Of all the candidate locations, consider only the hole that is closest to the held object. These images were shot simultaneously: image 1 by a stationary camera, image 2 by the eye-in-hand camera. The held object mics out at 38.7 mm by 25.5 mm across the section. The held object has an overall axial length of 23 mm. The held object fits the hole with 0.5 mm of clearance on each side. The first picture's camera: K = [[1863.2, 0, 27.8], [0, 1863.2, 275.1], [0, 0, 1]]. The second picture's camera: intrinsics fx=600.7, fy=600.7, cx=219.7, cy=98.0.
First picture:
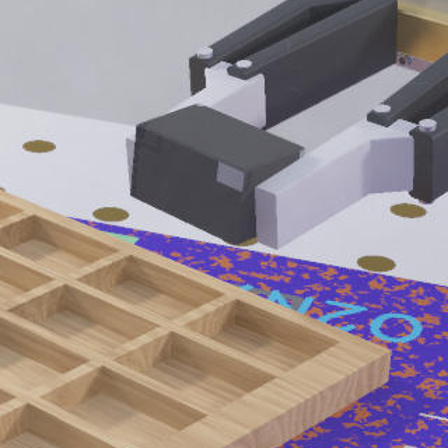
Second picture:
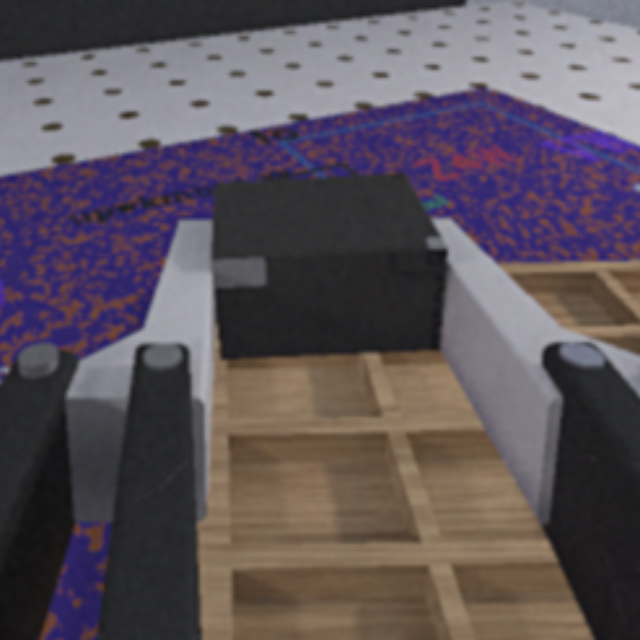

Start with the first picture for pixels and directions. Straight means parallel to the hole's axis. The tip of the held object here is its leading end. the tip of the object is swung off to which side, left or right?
left
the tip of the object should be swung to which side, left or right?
right
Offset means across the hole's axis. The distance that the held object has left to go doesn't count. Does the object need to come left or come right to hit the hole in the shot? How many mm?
Left, 2 mm
